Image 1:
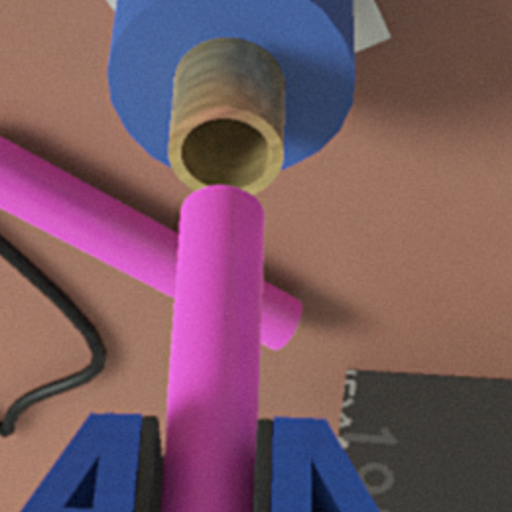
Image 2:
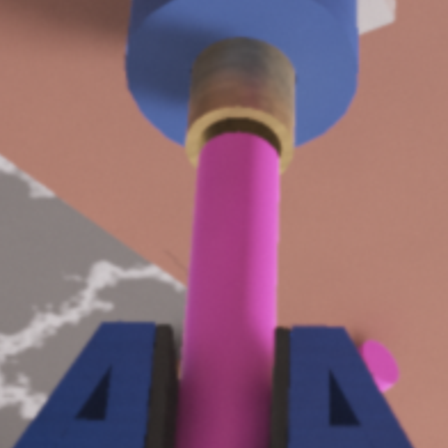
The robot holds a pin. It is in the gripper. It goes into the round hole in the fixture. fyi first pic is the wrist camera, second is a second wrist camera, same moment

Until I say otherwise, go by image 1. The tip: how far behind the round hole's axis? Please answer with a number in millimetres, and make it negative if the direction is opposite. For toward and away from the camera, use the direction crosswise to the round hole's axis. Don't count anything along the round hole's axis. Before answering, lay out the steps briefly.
Image 1: tip at (223, 215), round hole at (225, 155)
Image 2: tip at (238, 164), round hole at (239, 148)
Let g be the gap along the axis, d the offset away from image 1's camera, and s the offset to the right in image 1
s ≈ 0.1 mm
In image 1 it looks 6.2 mm out along the axis: 0.66 g + 0.75 d = 6.2
In image 2 it looks 1.8 mm out along the axis: 0.72 g - 0.7 d = 1.8
Solving: g = 5.7 mm, d = 3.3 mm
So: 3.3
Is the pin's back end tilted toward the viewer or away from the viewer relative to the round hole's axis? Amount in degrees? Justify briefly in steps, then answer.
If it were straight, the pin would be seen about 44° from end-on
It's seen about 48° from end-on
Its back end leans 48 - 44 = 4° away from the viewer, so its tip points toward the viewer
So: 4 deg away
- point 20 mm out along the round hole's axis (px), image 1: (218, 295)
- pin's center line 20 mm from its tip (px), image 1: (215, 368)
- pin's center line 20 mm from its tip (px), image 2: (230, 302)
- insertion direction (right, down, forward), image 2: [0.03, -0.87, 0.49]
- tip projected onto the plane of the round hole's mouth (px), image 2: (240, 127)
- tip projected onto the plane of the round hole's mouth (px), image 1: (225, 178)
